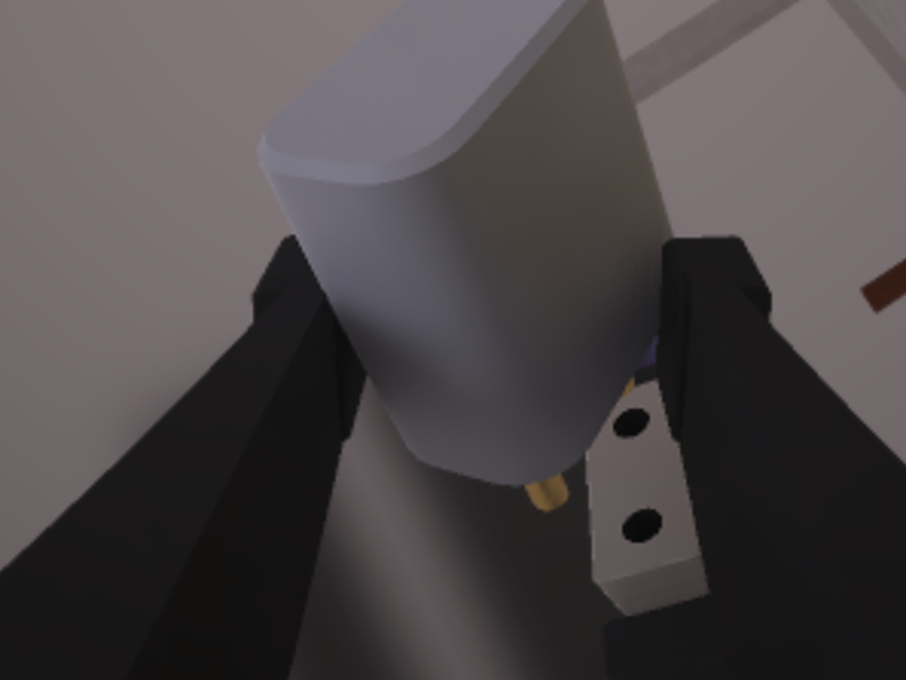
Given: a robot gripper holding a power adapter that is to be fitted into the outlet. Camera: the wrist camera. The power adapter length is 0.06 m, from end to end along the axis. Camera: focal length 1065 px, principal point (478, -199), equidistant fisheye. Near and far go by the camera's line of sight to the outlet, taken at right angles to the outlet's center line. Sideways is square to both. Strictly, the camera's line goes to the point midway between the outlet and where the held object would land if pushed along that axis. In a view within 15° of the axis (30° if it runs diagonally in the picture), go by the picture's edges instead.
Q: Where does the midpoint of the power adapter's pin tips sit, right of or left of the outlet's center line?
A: Left
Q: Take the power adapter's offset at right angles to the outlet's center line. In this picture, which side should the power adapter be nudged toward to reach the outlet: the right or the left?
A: It should be nudged toward the right.
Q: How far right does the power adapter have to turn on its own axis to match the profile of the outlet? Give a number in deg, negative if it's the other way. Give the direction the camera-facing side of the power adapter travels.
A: 29
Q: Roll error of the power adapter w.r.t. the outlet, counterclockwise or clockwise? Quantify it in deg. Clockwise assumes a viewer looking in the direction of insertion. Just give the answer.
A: 29° clockwise
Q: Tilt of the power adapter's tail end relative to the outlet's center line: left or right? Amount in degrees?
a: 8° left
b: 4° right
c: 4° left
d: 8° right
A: d
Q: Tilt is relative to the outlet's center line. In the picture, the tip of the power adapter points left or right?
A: left
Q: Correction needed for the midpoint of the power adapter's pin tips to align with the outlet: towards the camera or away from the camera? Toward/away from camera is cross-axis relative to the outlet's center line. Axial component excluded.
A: Away
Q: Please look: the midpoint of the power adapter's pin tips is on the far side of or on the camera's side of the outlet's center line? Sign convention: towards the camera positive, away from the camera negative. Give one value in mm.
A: 5.1
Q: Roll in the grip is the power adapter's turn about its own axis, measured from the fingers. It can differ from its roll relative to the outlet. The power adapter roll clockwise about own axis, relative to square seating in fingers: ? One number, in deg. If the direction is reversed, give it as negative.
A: 30
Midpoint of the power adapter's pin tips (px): (587, 441)
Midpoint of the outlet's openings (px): (636, 472)
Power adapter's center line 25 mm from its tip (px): (531, 306)
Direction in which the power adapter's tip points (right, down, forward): [0.30, 0.93, 0.23]
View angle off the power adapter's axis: 42°
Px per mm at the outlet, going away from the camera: 5.2
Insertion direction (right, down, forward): [0.44, 0.87, 0.23]
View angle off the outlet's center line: 41°
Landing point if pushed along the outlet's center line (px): (633, 506)
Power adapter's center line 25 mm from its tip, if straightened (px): (500, 317)
